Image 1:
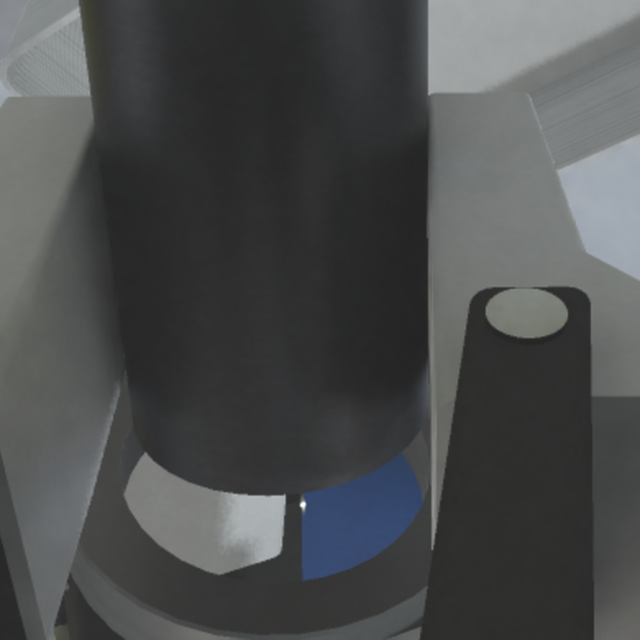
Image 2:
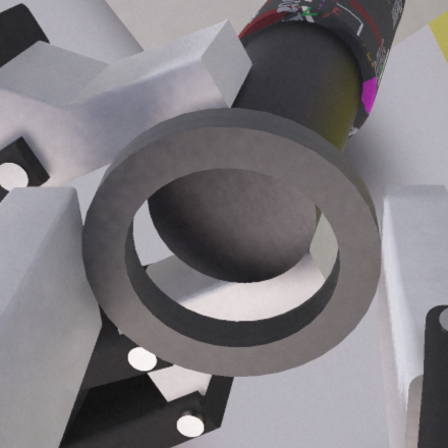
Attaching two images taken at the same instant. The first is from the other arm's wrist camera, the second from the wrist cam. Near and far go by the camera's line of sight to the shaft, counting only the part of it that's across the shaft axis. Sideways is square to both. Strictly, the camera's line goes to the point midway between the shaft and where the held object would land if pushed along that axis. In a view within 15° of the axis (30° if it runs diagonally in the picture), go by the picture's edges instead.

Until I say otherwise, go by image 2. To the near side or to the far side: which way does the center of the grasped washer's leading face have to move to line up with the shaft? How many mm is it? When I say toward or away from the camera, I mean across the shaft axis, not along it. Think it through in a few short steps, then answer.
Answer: Image 2: leading end at (236, 239), shaft at (230, 210)
Image 1: leading end at (276, 457), shaft at (281, 401)
Let g be the gap along the axis, d the offset away from image 2's camera, and s the offset to the right in image 2
s ≈ 2.5 mm
In image 2 it looks 3.0 mm out along the axis: 0.54 g + 0.84 d - 0.02 s = 3.0
In image 1 it looks 4.9 mm out along the axis: 0.82 g + 0.42 d - 0.4 s = 4.9
Solving: g = 8.0 mm, d = -1.5 mm
So: far side, 1.5 mm

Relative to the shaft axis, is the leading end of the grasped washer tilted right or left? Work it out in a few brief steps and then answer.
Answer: Leading end at (236, 239)
10 mm back along its center line: (230, 283)
If it were straight, that would be at (215, 281)
The difference has a component of 13.5 px right
At about 8.22 px/mm, that's 13.5 / 8.22 = 1.6 mm
Its rear end leans asin(1.6 / 10) = 9° that way, so its leading end points left
So: left
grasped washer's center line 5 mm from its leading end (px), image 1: (275, 496)
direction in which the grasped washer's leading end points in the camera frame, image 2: [-0.02, -0.55, 0.84]
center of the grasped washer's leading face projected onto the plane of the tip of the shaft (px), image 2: (251, 210)
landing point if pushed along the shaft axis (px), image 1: (271, 382)

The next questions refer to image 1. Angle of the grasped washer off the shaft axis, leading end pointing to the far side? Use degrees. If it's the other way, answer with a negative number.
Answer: -9

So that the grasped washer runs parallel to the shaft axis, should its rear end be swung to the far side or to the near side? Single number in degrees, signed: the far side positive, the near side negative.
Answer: -9

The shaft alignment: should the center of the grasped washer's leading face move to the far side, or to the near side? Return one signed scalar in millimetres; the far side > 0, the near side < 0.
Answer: -2.9

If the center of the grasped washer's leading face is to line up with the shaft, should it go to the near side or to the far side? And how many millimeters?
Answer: near side, 2.9 mm
